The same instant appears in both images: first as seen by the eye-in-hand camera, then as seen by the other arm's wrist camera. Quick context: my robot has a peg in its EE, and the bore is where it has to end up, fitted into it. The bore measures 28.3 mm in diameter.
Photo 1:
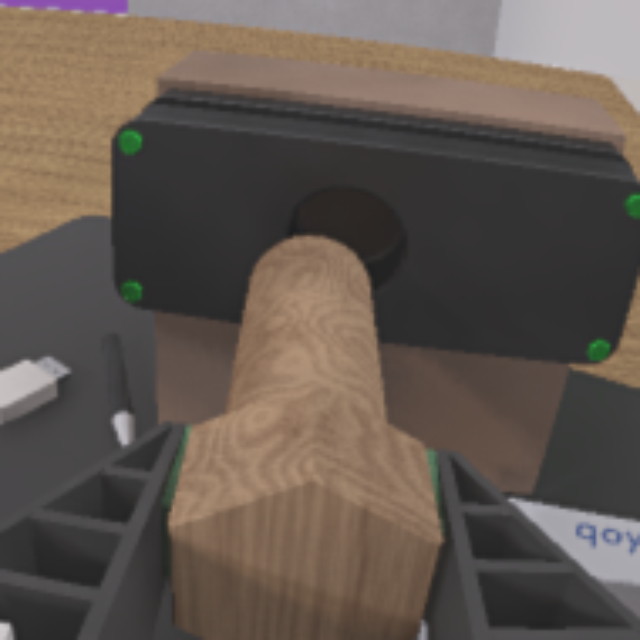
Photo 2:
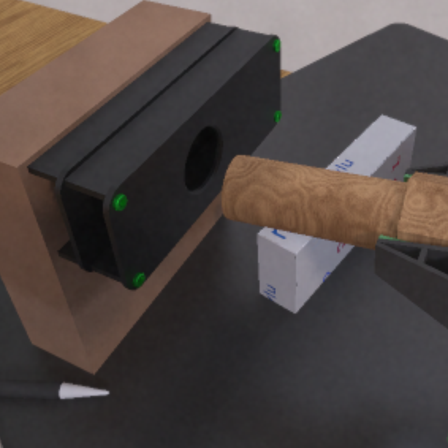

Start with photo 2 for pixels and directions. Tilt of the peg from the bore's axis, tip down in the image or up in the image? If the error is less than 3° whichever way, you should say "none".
down
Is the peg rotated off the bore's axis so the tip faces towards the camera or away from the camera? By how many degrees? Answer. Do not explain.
towards, 2°
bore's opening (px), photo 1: (344, 246)
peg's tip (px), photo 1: (309, 292)
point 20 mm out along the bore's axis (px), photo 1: (336, 285)
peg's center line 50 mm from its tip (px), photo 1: (305, 421)
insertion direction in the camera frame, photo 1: [0.08, -0.39, 0.92]
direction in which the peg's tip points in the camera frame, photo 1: [-0.03, -0.34, 0.94]
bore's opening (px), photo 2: (204, 159)
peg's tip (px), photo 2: (235, 187)
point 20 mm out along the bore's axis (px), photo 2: (246, 173)
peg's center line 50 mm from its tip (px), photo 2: (357, 210)
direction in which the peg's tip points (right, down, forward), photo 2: [-0.93, -0.17, 0.34]
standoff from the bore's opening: 17.7 mm
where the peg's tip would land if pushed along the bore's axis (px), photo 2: (198, 175)
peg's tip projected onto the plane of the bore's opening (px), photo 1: (319, 257)
